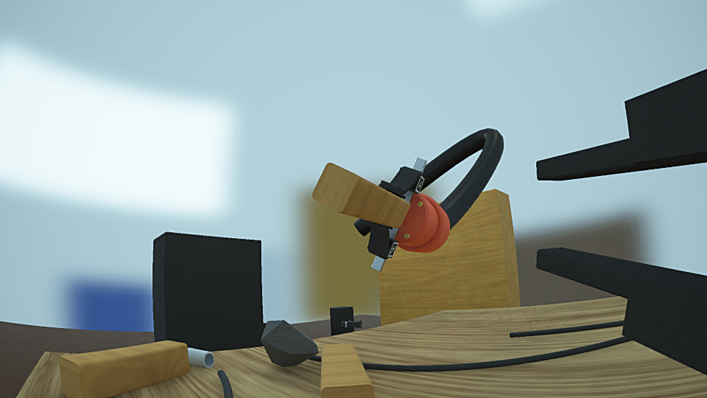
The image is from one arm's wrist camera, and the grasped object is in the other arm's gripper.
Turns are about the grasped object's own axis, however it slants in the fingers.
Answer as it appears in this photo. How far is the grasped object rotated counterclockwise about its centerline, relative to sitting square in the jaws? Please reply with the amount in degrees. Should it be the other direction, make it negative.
-5
